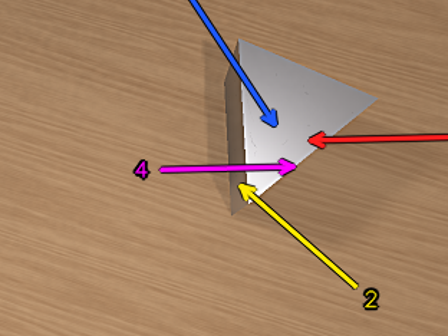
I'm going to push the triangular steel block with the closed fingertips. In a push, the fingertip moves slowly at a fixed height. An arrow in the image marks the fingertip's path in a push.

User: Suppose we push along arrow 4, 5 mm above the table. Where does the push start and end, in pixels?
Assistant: From [161, 169] to [292, 166]

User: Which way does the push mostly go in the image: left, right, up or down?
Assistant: right

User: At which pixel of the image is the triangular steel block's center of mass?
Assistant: [274, 128]

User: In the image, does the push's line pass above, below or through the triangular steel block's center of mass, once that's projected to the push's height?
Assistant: Below it

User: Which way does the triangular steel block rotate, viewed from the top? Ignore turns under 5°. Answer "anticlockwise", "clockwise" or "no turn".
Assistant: anticlockwise
